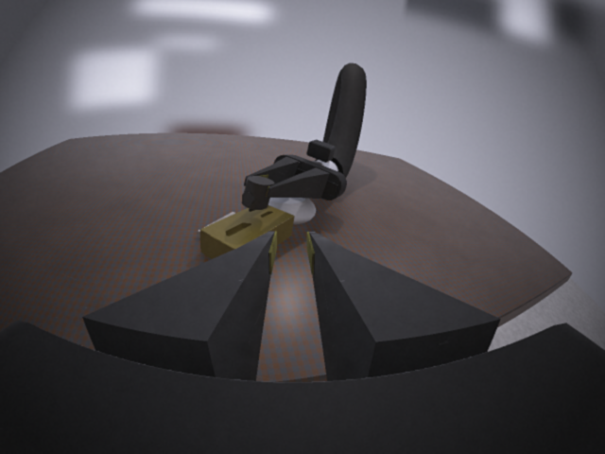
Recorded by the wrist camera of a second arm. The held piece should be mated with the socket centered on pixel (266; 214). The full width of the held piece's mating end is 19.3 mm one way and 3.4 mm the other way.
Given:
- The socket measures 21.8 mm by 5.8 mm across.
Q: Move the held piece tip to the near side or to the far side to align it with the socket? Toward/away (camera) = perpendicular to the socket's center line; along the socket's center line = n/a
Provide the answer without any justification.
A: far side

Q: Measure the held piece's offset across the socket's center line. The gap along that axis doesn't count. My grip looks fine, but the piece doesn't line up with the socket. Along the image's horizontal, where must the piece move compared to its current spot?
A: To the right of it.

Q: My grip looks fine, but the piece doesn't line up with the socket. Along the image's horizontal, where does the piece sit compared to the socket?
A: To the left of it.

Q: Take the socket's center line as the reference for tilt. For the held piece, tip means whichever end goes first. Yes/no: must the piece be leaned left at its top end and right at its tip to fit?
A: yes

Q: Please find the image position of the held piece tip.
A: [253, 209]

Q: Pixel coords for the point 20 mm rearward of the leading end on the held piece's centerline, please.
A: [257, 193]

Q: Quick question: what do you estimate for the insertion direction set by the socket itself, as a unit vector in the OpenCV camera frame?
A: [-0.16, 0.86, 0.48]

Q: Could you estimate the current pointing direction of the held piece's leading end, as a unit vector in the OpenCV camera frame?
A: [-0.29, 0.87, 0.41]

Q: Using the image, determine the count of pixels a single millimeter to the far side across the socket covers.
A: 0.4

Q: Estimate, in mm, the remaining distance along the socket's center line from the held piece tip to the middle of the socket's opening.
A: 10.7 mm

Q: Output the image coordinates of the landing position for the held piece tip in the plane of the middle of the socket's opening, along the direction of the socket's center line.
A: [252, 218]

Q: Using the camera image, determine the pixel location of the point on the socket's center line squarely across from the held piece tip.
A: [267, 205]
